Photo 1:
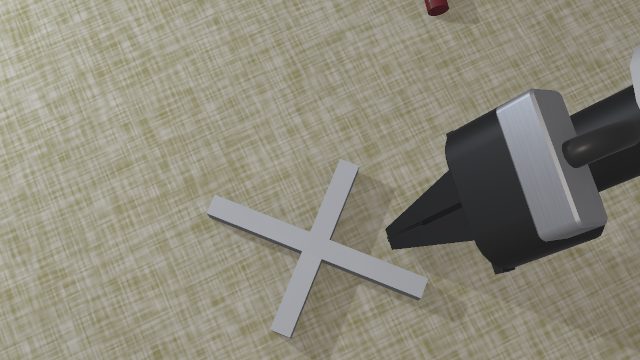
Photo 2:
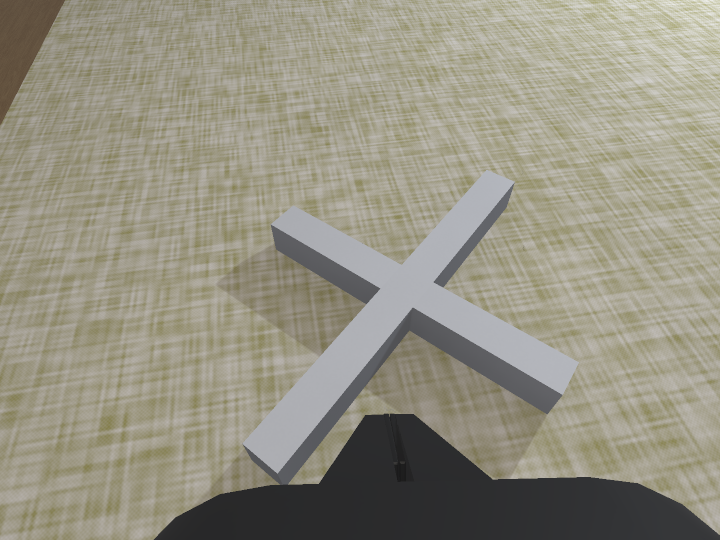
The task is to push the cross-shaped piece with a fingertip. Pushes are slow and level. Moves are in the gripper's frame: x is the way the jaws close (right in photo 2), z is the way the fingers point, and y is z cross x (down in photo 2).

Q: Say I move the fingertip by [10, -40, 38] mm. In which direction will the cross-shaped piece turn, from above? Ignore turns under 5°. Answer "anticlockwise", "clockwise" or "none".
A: none
